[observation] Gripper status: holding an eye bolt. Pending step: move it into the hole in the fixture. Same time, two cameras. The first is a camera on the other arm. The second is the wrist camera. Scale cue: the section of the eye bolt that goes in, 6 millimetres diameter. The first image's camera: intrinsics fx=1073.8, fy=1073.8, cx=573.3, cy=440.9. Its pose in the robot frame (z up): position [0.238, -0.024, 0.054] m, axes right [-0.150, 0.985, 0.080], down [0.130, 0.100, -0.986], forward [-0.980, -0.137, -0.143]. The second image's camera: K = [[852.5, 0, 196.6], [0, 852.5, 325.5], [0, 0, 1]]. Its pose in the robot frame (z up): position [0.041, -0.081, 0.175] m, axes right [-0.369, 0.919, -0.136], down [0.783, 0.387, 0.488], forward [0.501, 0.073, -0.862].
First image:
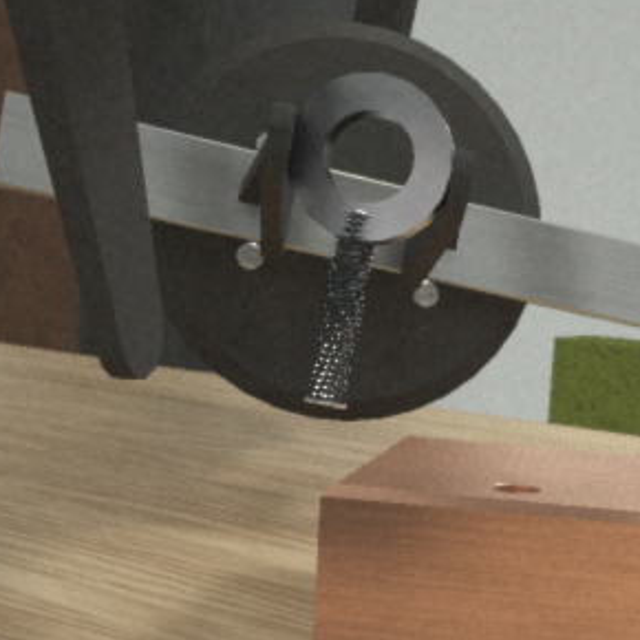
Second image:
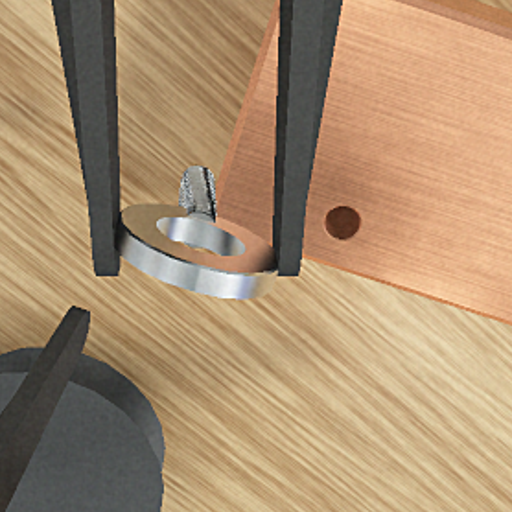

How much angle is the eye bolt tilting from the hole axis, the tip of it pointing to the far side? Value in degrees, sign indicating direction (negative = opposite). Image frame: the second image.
6
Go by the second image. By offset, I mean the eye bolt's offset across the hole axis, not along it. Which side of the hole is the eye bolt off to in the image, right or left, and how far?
Left, 26.8 mm
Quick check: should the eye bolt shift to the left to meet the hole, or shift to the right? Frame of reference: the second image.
It should shift to the right.
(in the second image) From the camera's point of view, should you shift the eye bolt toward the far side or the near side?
The far side
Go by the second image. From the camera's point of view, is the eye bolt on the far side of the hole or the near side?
The near side
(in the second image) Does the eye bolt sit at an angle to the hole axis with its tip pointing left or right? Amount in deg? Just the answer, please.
Left, 7°
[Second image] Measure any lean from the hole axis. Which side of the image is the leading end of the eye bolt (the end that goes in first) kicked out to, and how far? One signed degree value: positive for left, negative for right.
7°
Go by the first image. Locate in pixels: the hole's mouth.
(515, 488)
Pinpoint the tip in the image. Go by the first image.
(325, 404)
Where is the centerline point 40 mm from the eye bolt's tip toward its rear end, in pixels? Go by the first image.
(378, 121)
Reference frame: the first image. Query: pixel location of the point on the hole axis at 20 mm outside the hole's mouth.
(526, 342)
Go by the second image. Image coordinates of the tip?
(197, 181)
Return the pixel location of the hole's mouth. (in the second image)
(342, 223)
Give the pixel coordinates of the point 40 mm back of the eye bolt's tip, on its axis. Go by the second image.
(197, 261)
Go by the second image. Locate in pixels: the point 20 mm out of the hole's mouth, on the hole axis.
(343, 269)
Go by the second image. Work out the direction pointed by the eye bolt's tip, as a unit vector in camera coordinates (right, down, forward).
[0.00, -0.42, 0.91]
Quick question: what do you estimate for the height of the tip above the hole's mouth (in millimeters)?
9.0 mm
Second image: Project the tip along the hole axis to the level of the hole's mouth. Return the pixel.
(204, 164)
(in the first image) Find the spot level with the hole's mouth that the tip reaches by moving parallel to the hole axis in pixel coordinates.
(322, 467)
